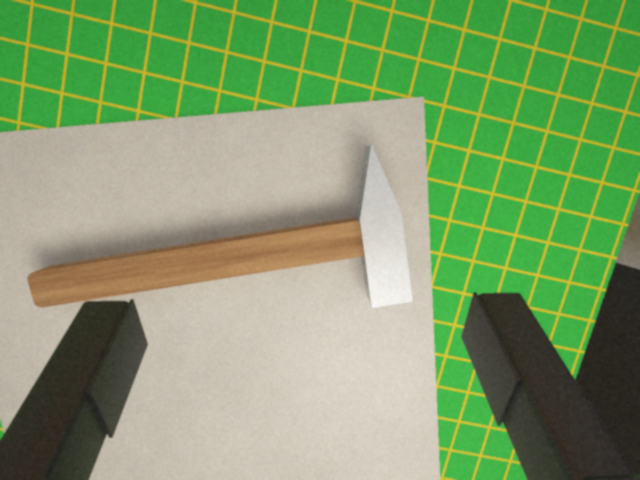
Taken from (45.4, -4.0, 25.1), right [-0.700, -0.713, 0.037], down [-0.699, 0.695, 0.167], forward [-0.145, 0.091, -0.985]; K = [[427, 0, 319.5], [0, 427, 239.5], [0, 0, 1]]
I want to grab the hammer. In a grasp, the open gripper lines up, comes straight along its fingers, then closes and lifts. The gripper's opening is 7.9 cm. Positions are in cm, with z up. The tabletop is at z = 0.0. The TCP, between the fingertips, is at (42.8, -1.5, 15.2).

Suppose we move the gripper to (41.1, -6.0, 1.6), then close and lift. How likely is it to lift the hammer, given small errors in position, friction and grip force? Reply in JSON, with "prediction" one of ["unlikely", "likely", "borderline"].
{"prediction": "likely"}

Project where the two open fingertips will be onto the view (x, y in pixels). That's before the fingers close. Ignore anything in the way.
(312, 198) and (454, 196)

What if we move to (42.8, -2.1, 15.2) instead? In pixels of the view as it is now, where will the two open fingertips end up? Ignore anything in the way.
(158, 305) and (484, 298)

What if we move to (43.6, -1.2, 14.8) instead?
(114, 302) and (431, 295)

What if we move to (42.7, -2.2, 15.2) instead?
(164, 305) and (490, 298)

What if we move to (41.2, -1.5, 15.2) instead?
(189, 364) and (506, 356)

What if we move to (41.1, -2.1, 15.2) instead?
(208, 350) and (526, 342)

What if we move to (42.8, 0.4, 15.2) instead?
(90, 373) and (411, 365)

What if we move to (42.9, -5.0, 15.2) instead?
(239, 214) and (573, 209)
